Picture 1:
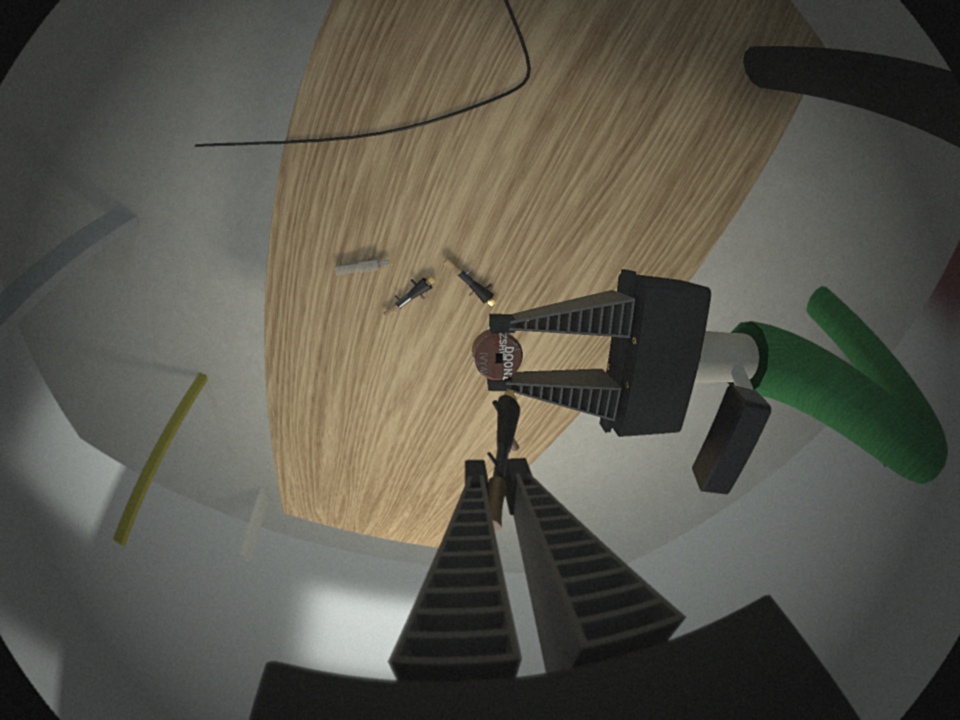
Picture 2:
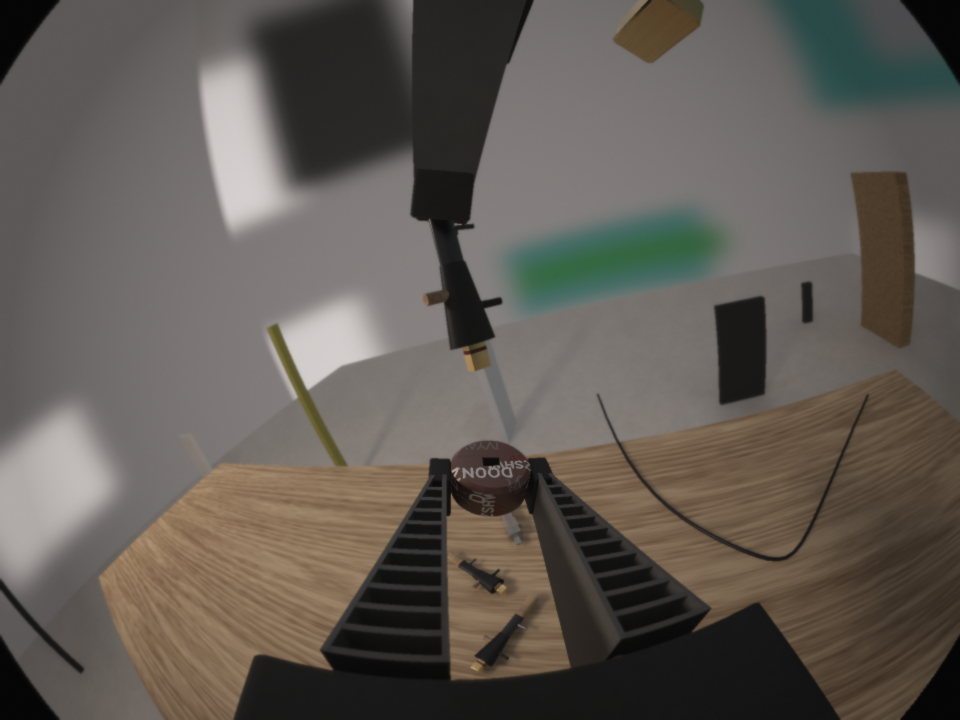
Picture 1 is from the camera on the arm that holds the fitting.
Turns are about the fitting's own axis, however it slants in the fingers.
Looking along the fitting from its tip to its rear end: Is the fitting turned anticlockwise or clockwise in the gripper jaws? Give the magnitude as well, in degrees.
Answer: clockwise, 29°
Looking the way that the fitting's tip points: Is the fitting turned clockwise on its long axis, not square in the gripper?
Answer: no
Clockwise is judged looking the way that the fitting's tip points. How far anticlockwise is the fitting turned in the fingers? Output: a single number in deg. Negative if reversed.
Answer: 29
